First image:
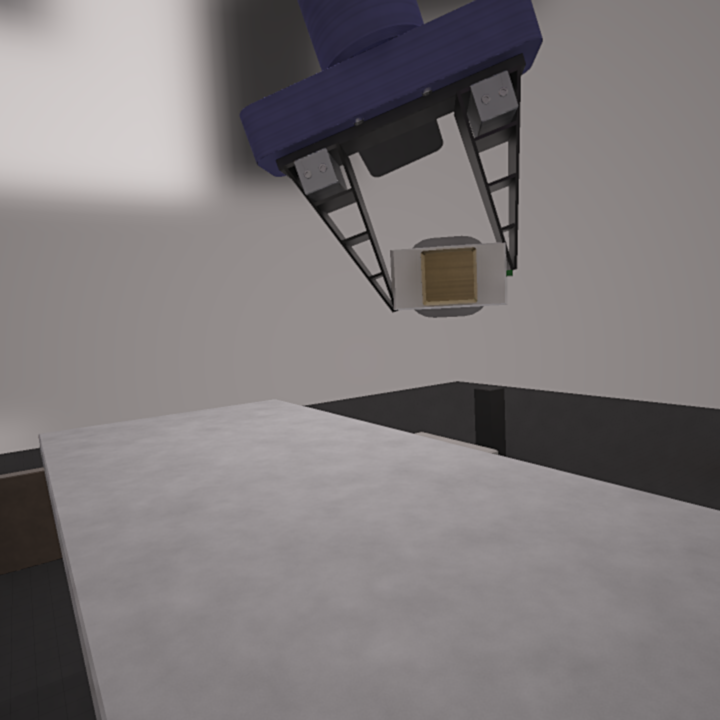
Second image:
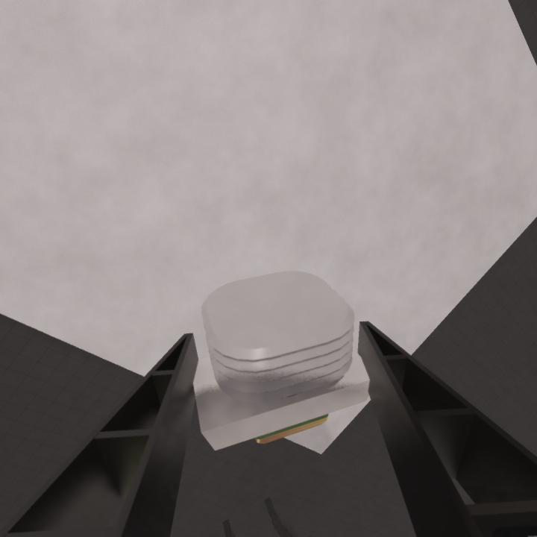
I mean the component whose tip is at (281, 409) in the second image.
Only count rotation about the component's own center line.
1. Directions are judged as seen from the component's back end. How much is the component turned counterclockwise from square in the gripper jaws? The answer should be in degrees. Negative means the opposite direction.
16
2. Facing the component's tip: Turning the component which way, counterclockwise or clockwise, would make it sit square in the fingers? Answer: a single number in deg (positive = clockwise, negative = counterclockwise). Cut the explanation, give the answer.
-16
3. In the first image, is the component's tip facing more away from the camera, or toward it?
toward
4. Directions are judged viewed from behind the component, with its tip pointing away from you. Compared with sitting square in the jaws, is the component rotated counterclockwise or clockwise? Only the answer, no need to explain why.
counterclockwise
